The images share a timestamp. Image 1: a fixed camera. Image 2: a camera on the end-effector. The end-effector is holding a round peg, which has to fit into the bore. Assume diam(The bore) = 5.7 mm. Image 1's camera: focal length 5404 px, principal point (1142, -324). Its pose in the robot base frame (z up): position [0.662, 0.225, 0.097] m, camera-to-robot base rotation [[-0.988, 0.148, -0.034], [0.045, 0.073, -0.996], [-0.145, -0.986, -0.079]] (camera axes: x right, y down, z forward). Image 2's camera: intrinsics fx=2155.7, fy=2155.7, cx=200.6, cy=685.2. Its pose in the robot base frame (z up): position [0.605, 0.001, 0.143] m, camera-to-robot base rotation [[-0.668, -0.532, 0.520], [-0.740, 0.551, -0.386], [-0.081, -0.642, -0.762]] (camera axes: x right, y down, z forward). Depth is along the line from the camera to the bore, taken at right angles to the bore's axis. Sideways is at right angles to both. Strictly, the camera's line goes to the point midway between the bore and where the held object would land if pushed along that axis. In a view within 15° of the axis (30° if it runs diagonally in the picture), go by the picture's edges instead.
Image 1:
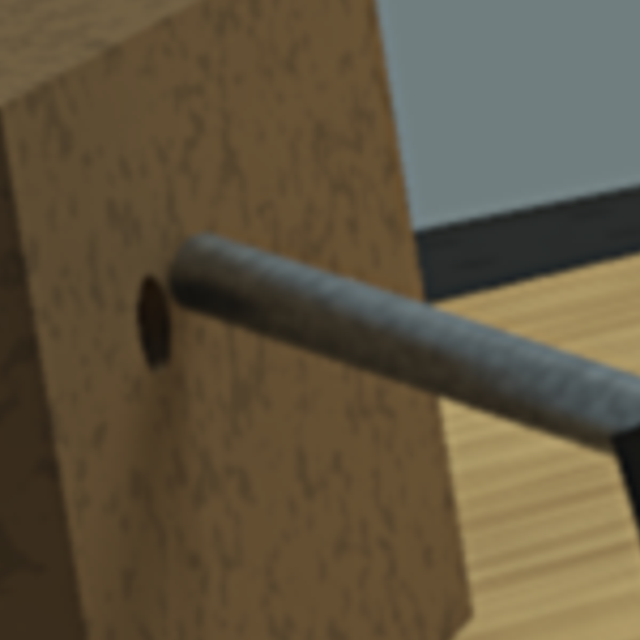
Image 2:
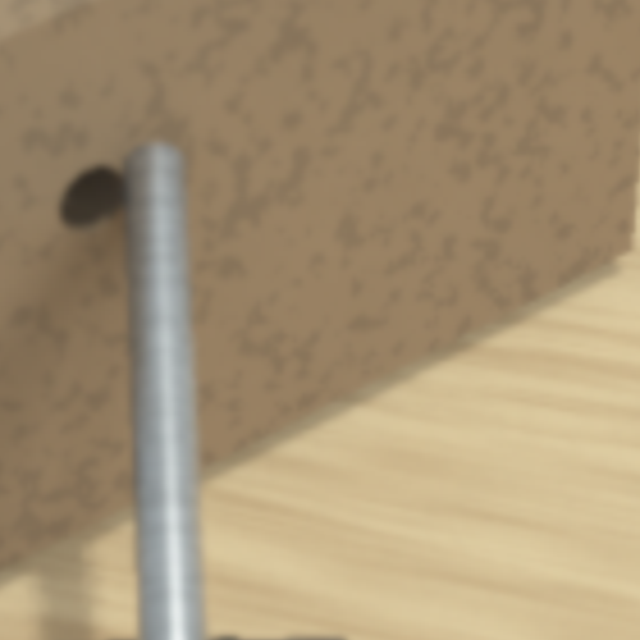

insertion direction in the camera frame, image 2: [-0.54, -0.62, 0.58]
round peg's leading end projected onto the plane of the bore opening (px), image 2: (145, 153)
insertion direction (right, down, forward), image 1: [-0.98, 0.13, 0.13]

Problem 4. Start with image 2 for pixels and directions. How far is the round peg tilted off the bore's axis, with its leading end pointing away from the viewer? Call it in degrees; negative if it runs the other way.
4

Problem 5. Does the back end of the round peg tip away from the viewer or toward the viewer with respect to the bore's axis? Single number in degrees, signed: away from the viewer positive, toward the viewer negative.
-4

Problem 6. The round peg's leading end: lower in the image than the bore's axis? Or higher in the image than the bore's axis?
higher
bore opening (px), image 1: (154, 325)
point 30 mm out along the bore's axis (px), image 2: (324, 422)
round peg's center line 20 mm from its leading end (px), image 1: (447, 356)
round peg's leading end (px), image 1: (195, 270)
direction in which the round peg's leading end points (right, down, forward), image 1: [-0.79, -0.17, 0.59]

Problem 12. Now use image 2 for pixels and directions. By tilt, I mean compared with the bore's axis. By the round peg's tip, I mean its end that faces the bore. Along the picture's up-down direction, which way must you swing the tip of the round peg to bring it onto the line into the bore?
Downward
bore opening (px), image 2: (92, 200)
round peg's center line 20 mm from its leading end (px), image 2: (162, 387)
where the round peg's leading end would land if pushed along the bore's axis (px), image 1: (174, 273)

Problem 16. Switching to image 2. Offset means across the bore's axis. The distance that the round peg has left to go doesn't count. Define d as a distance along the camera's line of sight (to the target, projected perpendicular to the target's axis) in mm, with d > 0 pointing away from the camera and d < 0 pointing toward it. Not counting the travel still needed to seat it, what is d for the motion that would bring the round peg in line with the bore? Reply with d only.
-0.8
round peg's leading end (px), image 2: (153, 161)

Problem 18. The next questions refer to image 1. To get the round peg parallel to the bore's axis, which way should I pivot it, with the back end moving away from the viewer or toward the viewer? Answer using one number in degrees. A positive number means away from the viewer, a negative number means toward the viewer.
29

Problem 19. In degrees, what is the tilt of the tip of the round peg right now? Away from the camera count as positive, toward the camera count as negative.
+29°
